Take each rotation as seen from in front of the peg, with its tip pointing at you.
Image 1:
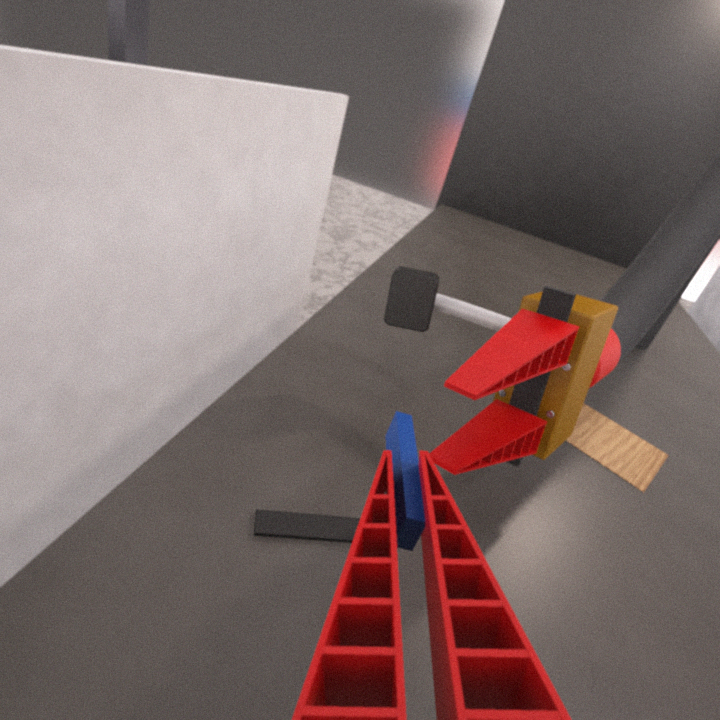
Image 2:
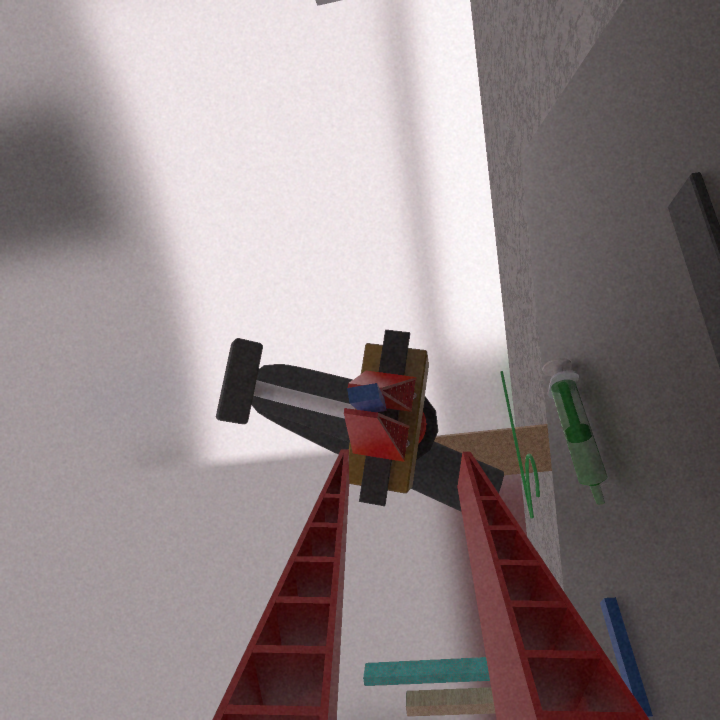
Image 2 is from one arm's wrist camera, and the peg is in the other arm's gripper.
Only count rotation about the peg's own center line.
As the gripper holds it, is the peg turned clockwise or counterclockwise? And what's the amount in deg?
18 degrees counterclockwise

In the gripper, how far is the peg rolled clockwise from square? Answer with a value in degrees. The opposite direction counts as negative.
-18
